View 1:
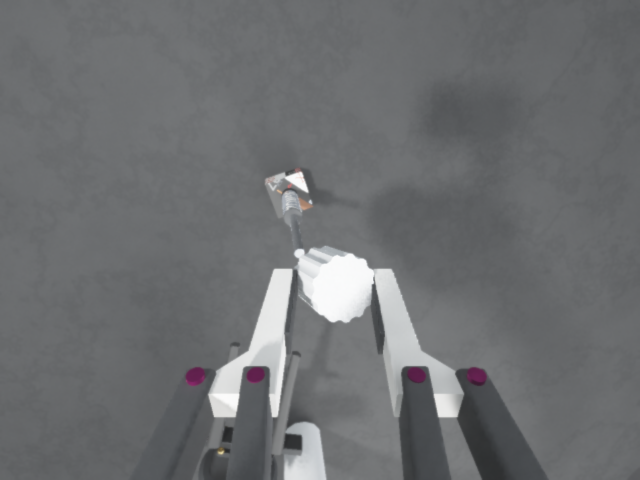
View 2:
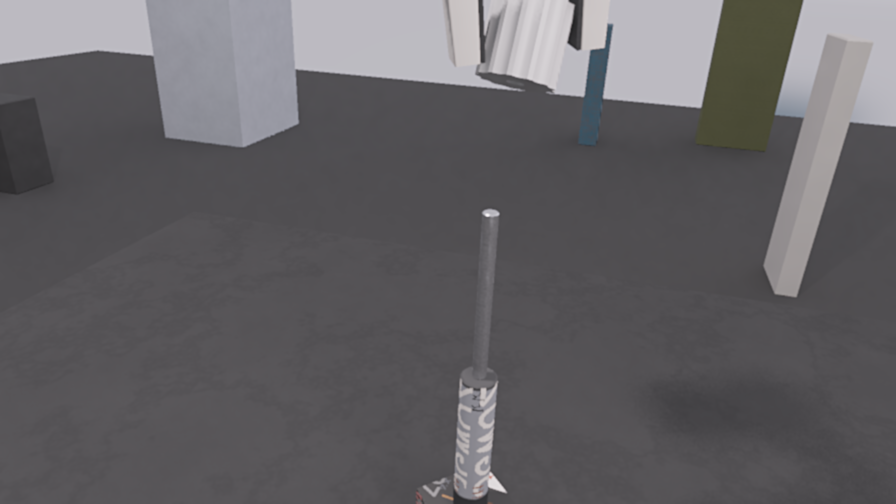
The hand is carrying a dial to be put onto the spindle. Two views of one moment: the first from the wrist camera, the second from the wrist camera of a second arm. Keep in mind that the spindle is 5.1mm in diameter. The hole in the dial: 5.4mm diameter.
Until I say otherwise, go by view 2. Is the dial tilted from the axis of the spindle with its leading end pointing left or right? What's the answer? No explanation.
left
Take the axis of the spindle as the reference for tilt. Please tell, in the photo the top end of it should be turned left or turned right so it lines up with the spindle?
left
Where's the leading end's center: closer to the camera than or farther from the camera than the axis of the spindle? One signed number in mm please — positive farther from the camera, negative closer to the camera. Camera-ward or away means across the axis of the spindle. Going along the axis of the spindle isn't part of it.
7.9
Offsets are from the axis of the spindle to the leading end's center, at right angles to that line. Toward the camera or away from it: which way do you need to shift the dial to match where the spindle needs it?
Toward
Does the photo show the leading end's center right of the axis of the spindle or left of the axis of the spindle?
right
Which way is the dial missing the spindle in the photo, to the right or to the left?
It's missing it to the right.
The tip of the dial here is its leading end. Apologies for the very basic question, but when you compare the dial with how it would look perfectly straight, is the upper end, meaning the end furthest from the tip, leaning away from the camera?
Yes
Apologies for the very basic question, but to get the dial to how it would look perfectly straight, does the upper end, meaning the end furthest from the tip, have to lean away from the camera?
No
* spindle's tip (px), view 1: (299, 253)
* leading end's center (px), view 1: (321, 275)
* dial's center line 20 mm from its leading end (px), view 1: (340, 286)
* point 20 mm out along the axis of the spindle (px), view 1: (302, 271)
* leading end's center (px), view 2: (515, 83)
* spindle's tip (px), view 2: (490, 212)
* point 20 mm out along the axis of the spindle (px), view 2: (495, 148)
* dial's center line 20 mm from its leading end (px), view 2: (531, 13)
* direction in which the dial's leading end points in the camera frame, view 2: [-0.22, 0.97, 0.12]
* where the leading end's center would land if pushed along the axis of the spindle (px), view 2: (505, 204)
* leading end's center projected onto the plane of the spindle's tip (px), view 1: (311, 241)
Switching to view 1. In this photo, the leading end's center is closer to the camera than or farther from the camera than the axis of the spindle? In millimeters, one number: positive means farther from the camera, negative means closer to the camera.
-5.1
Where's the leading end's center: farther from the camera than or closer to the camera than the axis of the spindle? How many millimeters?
closer, 5.1 mm
